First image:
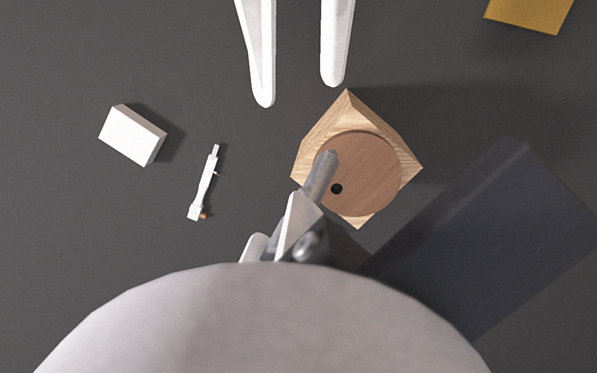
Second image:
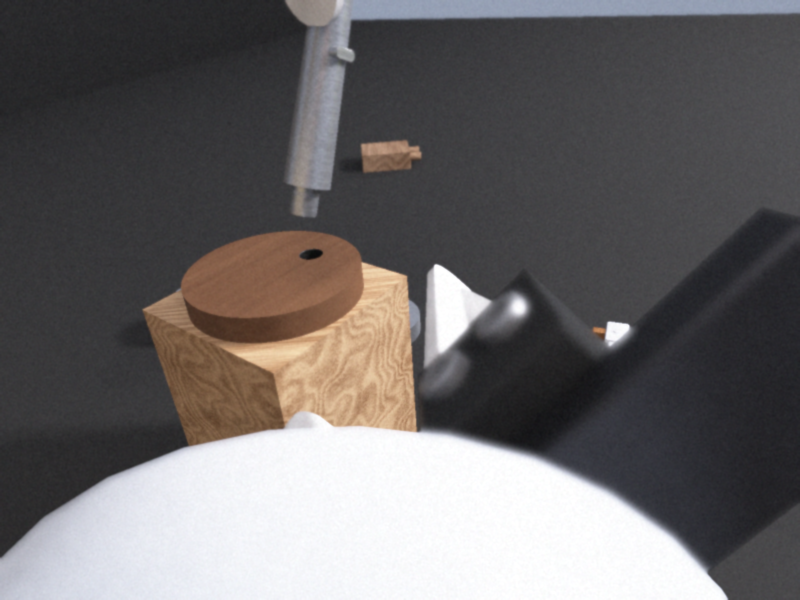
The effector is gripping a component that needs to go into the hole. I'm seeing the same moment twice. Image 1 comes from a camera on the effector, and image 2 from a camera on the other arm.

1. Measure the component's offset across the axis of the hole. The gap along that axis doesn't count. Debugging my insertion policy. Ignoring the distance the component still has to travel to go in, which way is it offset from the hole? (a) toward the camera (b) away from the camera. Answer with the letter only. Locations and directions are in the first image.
a
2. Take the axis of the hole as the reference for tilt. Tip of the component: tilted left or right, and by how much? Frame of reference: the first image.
Right by 15.2°
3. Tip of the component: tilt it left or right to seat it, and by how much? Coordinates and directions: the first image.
Left by 15.2°
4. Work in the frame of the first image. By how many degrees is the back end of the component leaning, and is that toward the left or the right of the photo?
15.2°, toward the left.
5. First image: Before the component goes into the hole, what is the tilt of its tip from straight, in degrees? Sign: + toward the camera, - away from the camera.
+14.8°
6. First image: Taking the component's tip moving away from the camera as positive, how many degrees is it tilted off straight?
-14.8°
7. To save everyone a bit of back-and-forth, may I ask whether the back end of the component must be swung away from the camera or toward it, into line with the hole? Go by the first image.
Toward
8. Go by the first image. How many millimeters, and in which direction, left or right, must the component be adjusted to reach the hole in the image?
2.5 mm, right
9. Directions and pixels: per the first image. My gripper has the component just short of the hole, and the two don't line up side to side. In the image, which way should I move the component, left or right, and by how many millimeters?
Right, 2.5 mm
